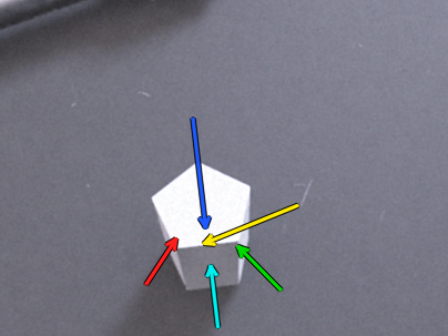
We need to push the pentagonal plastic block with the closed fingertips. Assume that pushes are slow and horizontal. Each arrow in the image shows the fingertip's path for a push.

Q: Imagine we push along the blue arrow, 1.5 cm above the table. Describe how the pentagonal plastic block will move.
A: It slides along with almost no turn.
